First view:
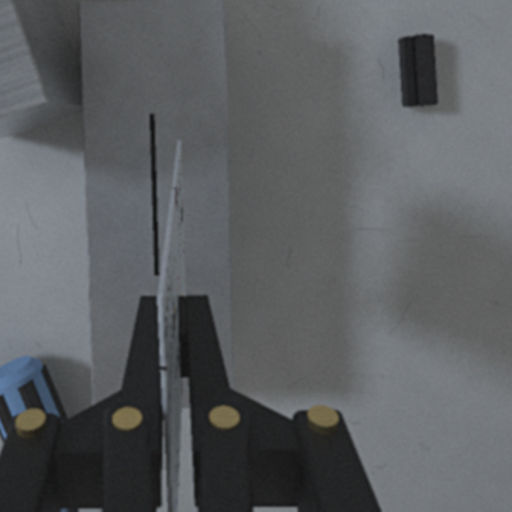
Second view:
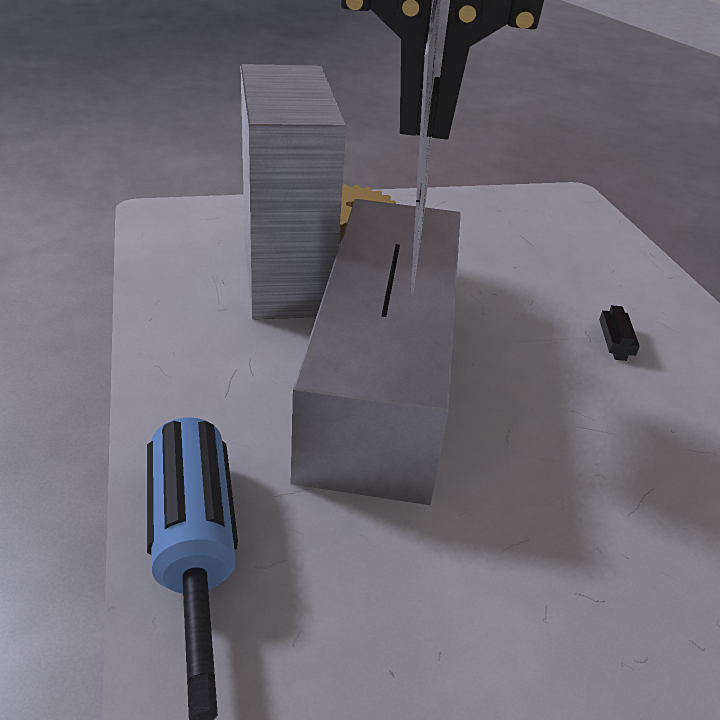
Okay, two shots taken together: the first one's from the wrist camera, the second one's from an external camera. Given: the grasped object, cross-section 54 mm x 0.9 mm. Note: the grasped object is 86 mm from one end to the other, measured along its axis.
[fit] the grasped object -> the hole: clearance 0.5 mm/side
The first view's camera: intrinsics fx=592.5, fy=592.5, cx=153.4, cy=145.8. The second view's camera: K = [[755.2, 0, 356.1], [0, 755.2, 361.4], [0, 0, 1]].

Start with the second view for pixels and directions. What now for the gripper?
Tilt the grasped object's rear end 3° to the right and 14° further from the camera, pivoting on its tip. Shift the grasped object 8.7 mm to the left and 7.0 mm further from the camera. Then slide it straight in.
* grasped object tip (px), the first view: [182, 225]
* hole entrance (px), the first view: [154, 195]
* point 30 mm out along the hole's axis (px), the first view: [151, 208]
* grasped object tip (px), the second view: [419, 240]
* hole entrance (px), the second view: [391, 277]
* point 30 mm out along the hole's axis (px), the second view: [399, 207]
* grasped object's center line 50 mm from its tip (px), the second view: [427, 119]
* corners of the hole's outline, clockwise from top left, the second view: [395, 244], [400, 245], [386, 316], [381, 315]
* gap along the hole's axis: 21.1 mm
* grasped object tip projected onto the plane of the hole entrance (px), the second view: [412, 290]
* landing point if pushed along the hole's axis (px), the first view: [181, 214]
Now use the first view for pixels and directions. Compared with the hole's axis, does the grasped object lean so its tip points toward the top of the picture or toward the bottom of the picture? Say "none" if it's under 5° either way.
up
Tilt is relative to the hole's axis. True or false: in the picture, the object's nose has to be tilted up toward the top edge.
False
